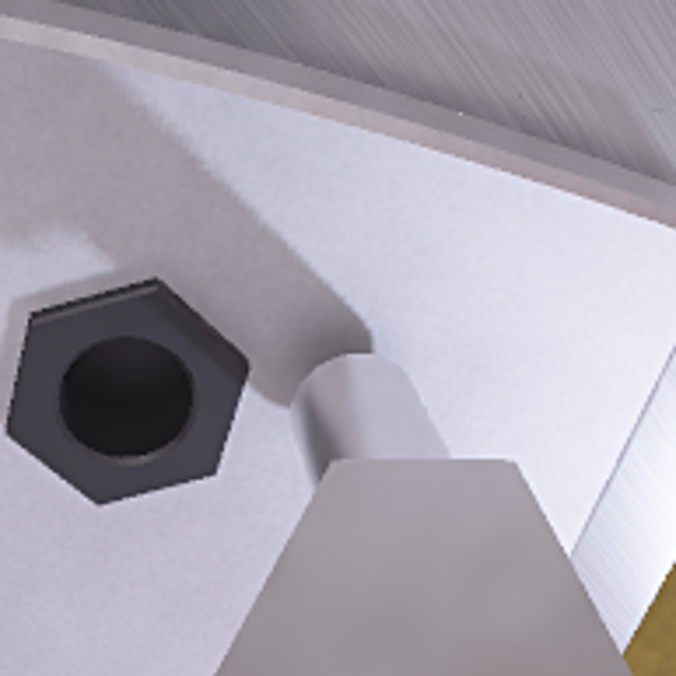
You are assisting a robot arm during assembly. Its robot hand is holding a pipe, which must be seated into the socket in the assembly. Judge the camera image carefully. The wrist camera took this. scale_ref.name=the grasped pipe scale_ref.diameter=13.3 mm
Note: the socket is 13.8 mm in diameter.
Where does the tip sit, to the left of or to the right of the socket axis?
Right
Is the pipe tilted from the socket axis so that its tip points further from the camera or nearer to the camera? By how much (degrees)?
0 degrees
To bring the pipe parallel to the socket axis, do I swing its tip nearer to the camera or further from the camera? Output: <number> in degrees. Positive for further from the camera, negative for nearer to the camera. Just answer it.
0
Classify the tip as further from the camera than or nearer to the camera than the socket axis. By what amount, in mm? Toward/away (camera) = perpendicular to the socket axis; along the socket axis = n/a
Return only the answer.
3.5 mm further
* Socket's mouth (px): x=125, y=402
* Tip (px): x=354, y=411
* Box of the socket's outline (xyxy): [58, 341, 192, 460]
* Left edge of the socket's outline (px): x=59, y=413
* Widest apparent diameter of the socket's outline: 134 px
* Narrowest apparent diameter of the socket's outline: 118 px
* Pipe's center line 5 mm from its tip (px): x=364, y=436
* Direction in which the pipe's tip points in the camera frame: [-0.25, -0.59, 0.77]
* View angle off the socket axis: 29 degrees
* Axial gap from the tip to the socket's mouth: 2.5 mm
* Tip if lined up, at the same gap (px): x=125, y=414
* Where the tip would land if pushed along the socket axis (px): x=350, y=399
